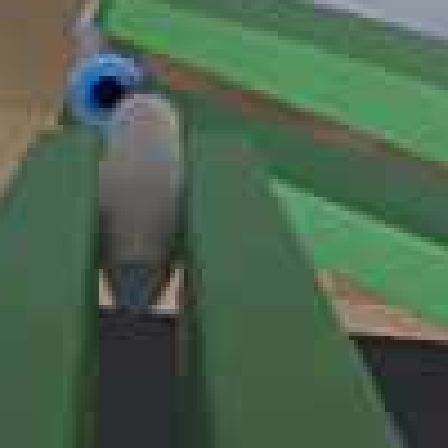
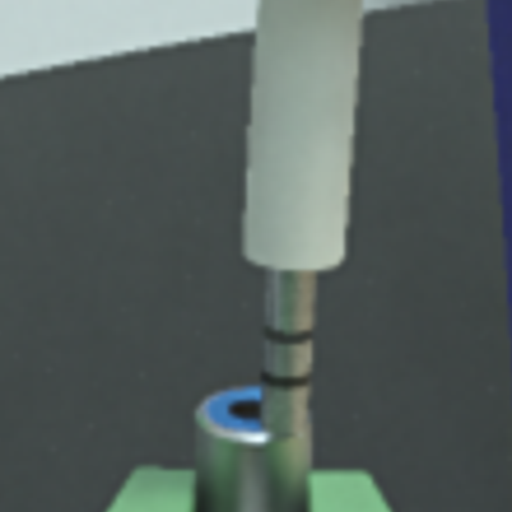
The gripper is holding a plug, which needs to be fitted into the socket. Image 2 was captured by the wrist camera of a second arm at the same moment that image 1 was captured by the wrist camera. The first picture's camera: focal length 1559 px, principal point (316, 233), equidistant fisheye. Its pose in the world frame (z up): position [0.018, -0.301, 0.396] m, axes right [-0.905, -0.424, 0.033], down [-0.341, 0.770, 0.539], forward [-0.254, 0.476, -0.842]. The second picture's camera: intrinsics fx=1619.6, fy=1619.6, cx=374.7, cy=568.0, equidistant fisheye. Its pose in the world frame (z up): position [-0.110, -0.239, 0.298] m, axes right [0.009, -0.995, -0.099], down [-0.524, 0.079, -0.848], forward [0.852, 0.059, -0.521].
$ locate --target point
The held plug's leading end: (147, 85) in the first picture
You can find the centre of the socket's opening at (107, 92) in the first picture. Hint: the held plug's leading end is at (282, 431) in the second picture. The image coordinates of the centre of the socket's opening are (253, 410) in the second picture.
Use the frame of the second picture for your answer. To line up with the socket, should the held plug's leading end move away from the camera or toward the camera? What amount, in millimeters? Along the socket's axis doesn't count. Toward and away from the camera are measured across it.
away, 3.8 mm

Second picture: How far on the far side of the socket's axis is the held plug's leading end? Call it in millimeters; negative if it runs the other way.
-3.8
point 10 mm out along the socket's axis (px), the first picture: (105, 124)
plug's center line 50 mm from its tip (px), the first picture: (137, 273)
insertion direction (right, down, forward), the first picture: [-0.10, -0.41, 0.91]
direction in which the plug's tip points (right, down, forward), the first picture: [-0.09, -0.38, 0.92]
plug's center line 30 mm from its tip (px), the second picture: (308, 32)
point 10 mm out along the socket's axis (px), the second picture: (256, 288)
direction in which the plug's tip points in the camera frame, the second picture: [-0.08, 0.86, 0.50]
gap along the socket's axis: 0.2 mm
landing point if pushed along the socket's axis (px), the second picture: (282, 433)
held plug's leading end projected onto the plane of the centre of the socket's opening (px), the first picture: (147, 85)
